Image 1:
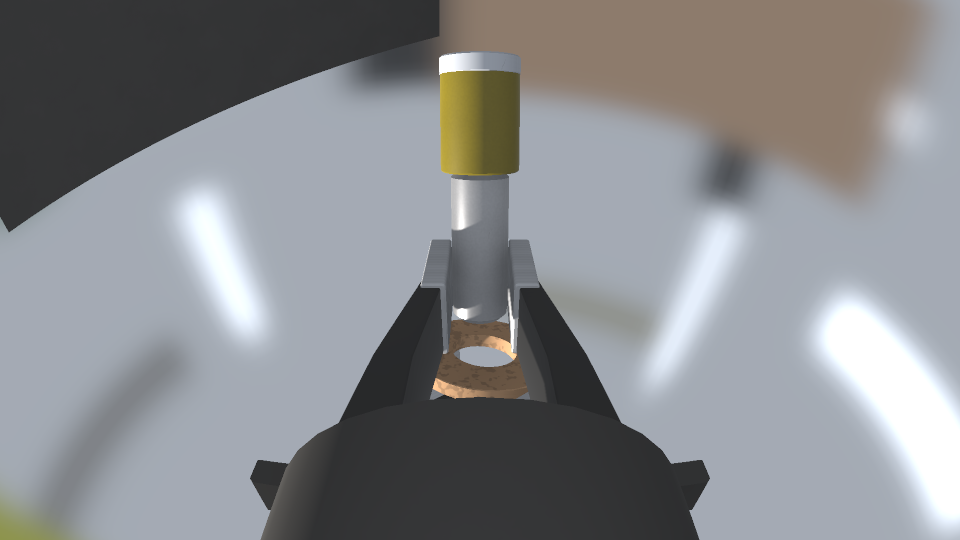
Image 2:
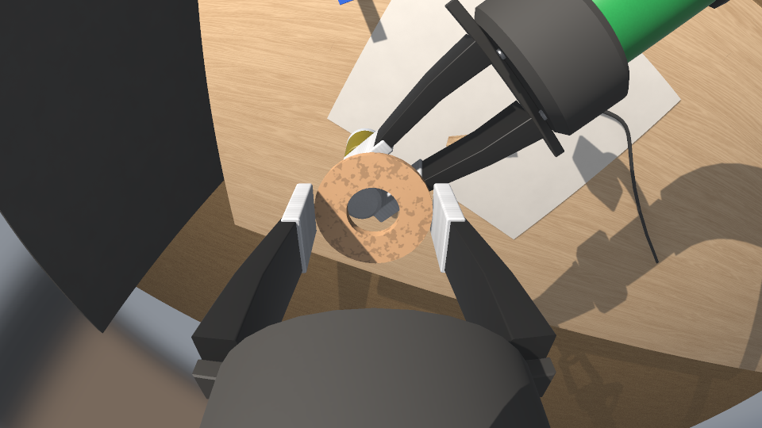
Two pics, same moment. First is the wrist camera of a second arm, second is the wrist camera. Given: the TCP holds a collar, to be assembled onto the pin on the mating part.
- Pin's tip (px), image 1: (479, 314)
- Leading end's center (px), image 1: (484, 349)
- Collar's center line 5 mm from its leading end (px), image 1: (482, 361)
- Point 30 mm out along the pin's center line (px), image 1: (479, 381)
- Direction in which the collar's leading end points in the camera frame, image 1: [0.09, -0.94, -0.32]
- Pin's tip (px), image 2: (361, 203)
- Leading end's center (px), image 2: (373, 208)
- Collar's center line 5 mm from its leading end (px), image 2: (373, 212)
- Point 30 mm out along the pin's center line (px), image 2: (359, 235)
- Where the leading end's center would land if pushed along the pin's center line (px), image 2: (373, 197)
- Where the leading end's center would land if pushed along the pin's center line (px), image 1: (484, 322)
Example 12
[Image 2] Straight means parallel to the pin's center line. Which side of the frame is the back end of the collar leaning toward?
Left
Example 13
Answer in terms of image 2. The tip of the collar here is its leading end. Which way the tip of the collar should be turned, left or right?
It should be turned to the left.
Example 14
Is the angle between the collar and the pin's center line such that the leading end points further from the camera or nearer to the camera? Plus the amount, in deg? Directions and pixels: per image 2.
4 degrees further
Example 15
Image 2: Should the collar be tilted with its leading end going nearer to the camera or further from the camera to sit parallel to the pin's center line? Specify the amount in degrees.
4 degrees nearer
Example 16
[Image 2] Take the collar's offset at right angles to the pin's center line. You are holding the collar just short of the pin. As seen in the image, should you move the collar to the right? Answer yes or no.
No
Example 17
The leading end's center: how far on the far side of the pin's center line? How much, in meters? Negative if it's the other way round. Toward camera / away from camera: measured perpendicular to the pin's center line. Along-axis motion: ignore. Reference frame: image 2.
-0.0036
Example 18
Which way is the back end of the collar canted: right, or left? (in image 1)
It's canted left.
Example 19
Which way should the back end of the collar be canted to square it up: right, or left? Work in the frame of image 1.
It should be canted right.
